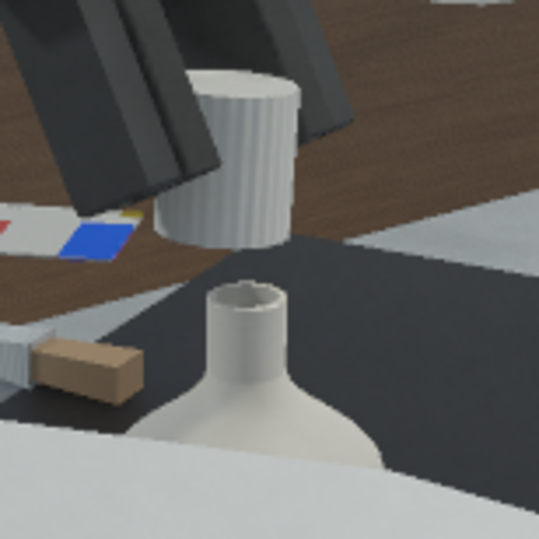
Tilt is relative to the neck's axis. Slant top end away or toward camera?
toward

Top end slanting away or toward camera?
away

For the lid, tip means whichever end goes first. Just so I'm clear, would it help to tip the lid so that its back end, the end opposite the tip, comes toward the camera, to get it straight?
Yes

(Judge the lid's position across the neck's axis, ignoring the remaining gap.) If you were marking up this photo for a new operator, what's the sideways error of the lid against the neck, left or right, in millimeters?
Left, 3.4 mm

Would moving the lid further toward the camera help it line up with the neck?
No

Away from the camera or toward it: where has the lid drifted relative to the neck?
Toward it

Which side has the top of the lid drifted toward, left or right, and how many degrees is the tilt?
Right, 3°

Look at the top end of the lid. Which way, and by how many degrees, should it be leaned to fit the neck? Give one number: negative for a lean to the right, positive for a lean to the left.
+3°

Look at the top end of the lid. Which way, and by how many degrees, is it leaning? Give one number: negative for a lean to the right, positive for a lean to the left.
-3°
